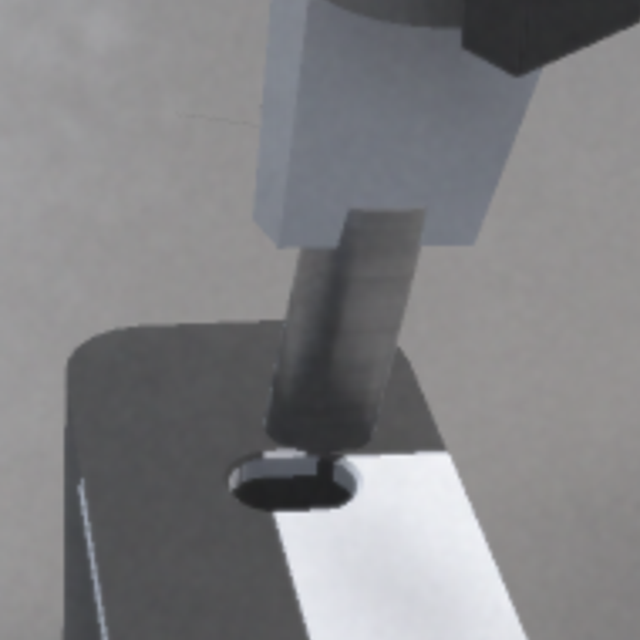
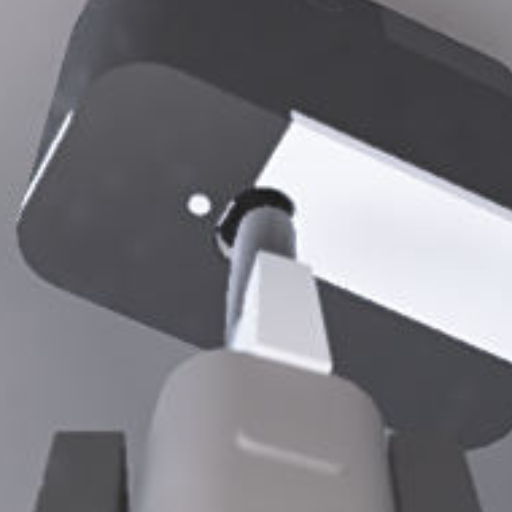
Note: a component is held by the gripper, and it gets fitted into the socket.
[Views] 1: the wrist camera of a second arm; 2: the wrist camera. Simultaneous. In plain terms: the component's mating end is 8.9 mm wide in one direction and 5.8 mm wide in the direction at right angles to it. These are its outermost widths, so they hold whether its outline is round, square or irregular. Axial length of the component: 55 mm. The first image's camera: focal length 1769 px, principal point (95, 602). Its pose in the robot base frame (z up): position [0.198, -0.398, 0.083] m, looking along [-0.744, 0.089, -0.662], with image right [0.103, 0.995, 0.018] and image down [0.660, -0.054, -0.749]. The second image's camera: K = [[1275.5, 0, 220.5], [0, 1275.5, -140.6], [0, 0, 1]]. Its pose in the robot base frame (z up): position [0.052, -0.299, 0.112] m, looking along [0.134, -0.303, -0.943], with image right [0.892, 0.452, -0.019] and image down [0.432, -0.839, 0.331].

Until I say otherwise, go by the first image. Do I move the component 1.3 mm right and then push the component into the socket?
Not yet. That move goes the wrong way. Swing the component's rear end 5° left and 7° toward the camera, pivoting on its leading end. Twist it 12° clockwise, as seen from its rear end. Move the component 1.3 mm left. Then guide it straight in.
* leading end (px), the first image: (317, 432)
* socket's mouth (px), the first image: (294, 480)
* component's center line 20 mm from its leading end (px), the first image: (374, 186)
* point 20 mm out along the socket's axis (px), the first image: (320, 255)
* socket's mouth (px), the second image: (257, 228)
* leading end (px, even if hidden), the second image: (263, 244)
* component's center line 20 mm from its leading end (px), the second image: (260, 357)
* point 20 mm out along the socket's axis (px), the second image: (259, 363)
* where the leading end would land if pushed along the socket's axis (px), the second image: (262, 218)
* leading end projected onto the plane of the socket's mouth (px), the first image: (311, 478)
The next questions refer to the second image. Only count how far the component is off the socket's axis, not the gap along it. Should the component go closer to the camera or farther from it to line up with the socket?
Farther
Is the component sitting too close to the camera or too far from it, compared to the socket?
Too close
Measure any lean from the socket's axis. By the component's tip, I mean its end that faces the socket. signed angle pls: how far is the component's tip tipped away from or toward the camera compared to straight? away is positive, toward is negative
+9°
